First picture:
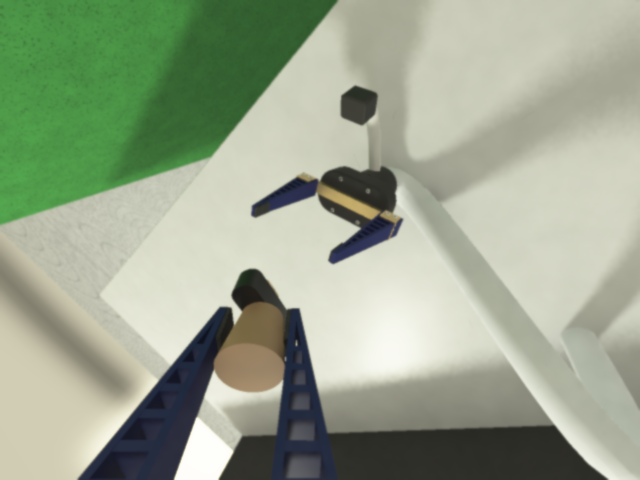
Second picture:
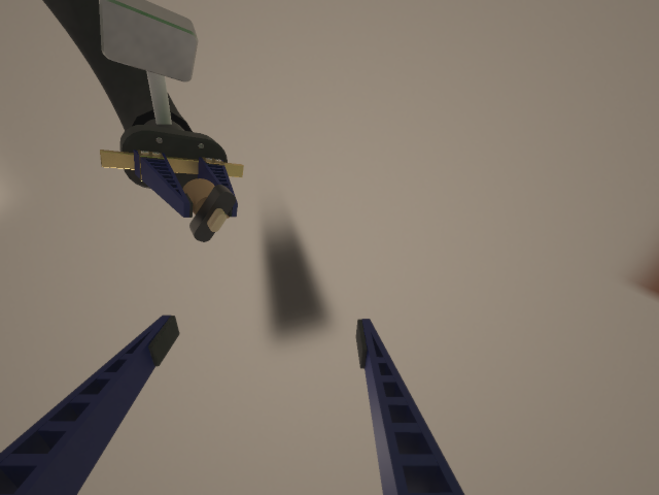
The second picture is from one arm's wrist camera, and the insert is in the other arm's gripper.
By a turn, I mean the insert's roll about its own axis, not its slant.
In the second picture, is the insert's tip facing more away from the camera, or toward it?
Toward

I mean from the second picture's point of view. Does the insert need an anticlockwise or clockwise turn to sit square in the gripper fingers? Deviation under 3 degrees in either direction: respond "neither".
Anticlockwise

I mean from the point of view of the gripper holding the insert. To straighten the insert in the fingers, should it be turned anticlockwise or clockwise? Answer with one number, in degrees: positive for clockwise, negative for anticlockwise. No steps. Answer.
28

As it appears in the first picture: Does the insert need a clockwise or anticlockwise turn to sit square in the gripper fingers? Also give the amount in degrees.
28 degrees clockwise

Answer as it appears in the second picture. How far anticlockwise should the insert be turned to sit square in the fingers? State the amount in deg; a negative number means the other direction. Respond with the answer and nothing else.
28
